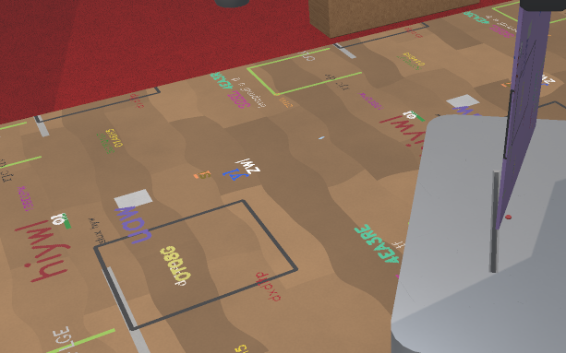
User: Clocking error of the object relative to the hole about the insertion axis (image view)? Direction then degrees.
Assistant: CW 11 deg
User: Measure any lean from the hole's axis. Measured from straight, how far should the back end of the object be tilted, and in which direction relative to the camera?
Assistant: 2°, away from the camera
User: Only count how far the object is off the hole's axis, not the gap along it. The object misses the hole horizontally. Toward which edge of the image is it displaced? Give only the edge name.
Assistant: right
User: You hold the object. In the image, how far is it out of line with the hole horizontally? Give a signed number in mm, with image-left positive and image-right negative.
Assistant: -5.0 mm
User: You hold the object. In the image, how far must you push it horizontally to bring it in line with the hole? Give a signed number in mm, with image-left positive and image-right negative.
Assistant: +5.0 mm
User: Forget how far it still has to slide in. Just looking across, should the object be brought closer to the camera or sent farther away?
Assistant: farther away
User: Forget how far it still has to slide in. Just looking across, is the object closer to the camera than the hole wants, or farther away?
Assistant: closer
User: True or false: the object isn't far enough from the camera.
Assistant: True
